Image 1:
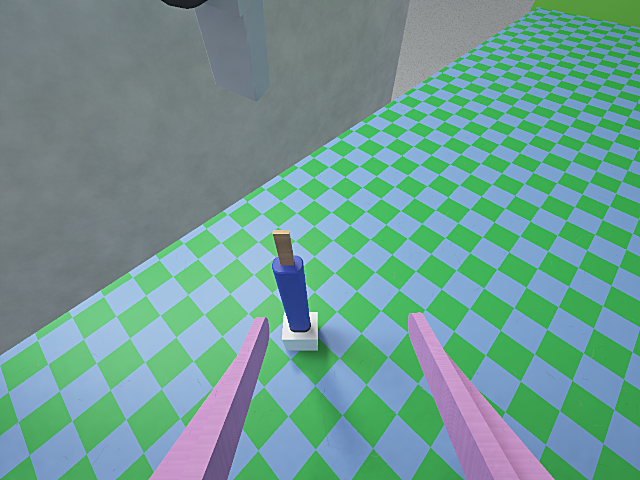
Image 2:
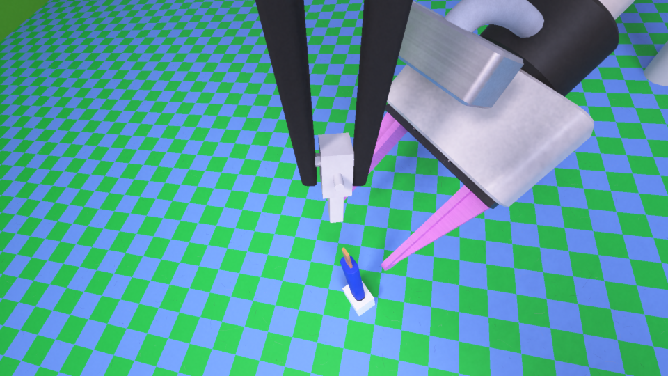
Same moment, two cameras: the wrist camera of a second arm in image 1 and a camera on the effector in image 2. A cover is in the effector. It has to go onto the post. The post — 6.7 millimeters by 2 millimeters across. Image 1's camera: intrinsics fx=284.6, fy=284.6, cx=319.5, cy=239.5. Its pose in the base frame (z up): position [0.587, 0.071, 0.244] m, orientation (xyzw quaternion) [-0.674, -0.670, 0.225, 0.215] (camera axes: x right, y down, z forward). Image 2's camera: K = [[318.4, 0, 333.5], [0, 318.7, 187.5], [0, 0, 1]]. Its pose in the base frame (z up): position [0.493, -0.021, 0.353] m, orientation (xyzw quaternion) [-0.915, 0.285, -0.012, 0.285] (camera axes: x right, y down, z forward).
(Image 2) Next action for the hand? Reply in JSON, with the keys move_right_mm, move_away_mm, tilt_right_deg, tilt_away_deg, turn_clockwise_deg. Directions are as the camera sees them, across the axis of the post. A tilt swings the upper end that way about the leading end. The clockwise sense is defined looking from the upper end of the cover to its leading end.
{"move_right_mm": -0.7, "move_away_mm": 1.7, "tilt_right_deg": -11, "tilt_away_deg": -9, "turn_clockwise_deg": -25}

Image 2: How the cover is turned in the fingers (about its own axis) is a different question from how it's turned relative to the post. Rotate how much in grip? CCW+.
-7°

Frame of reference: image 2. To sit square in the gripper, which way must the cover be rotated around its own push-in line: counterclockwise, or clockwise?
It must be rotated clockwise, by 7 degrees.
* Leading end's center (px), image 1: (243, 85)
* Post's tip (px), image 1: (281, 231)
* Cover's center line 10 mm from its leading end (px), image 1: (235, 42)
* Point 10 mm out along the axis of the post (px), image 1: (277, 215)
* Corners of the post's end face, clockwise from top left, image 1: (272, 230), (289, 229), (289, 233), (272, 233)
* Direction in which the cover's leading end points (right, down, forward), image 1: [-0.08, 0.39, 0.92]
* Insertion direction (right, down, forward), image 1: [0.02, 0.59, 0.81]
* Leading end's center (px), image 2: (335, 213)
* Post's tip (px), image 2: (345, 252)
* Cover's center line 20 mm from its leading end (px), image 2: (335, 185)
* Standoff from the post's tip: 57 mm
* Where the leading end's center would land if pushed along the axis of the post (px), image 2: (347, 254)
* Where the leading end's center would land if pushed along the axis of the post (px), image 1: (276, 232)

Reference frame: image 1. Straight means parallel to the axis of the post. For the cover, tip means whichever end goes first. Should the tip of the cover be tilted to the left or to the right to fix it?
The tip should be tilted to the right.
